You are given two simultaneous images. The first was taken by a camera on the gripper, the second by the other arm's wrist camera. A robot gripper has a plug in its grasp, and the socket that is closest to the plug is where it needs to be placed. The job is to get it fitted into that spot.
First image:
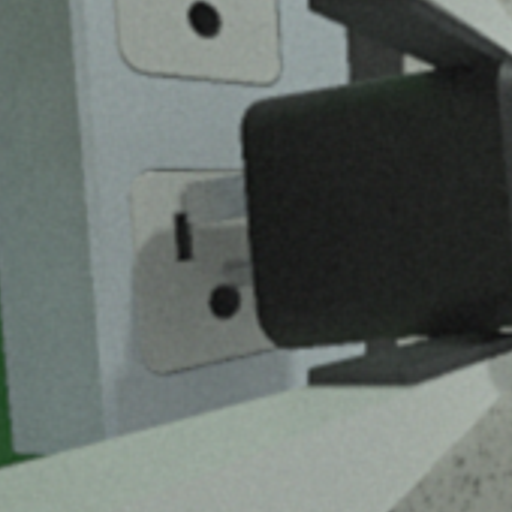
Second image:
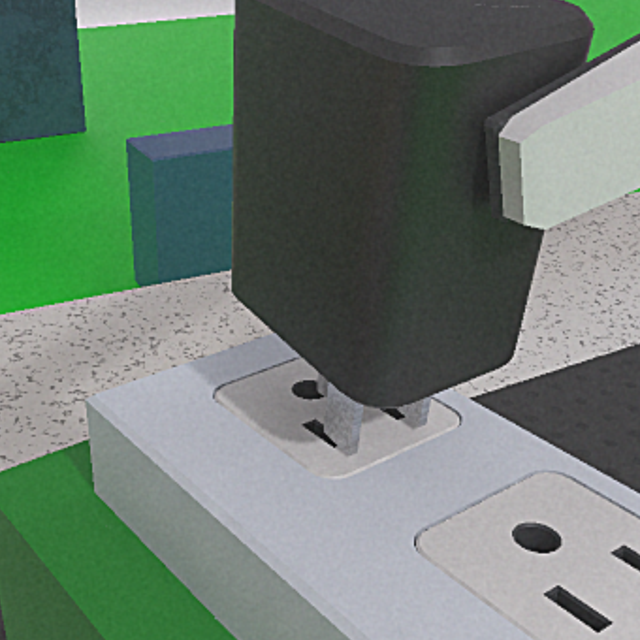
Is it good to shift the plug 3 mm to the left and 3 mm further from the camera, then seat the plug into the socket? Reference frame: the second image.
Not yet. Swing the plug's back end 6.6 degrees further from the camera, pivoting on its tip. Roll it 4.6 degrees anticlockwise, as seen from its back end. Then make that move, and slide it straight in.

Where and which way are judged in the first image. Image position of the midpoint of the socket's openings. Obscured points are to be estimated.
(222, 265)

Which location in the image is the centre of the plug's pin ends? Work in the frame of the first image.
(227, 236)

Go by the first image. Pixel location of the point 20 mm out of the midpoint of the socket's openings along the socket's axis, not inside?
(323, 266)

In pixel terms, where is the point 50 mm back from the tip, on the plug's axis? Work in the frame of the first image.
(504, 200)

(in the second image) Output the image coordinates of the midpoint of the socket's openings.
(334, 405)

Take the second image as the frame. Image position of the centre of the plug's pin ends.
(354, 411)

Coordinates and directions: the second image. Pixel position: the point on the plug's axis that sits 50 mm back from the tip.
(393, 83)

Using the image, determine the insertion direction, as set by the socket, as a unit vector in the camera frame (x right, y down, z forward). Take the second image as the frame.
[0.02, 0.84, 0.54]

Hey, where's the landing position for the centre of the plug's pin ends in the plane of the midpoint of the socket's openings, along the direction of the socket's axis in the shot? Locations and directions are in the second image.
(353, 418)

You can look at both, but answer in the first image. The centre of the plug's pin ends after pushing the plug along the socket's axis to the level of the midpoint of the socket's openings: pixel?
(221, 236)

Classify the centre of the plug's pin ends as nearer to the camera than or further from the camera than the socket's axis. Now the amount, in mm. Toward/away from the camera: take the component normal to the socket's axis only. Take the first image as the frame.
0 mm
